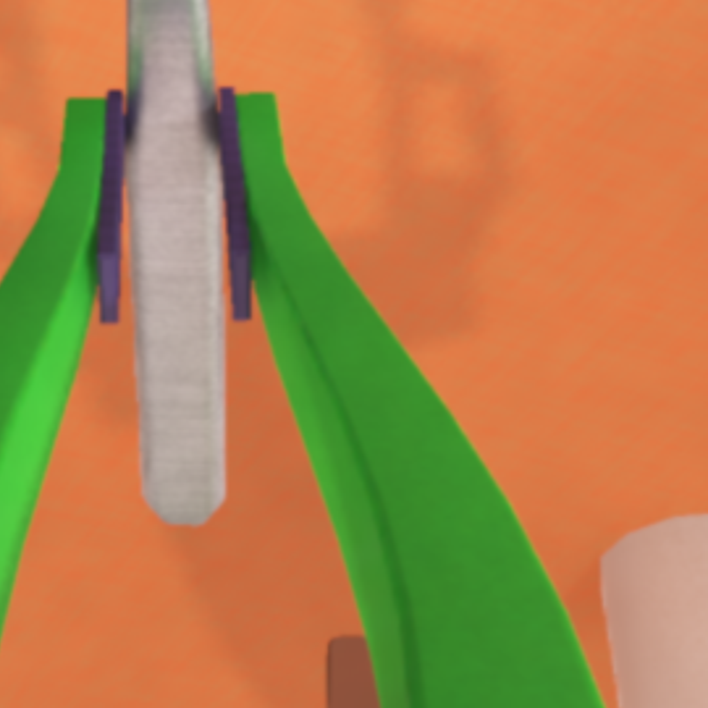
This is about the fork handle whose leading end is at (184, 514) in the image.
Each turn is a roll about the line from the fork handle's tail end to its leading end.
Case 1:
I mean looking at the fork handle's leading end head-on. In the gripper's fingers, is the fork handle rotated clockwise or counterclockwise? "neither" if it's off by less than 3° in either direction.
Counterclockwise

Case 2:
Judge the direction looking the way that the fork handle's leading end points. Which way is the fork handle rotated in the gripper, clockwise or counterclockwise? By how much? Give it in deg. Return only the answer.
Clockwise, 5°

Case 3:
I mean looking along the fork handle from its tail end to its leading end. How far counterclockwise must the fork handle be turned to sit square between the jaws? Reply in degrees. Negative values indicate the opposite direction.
5
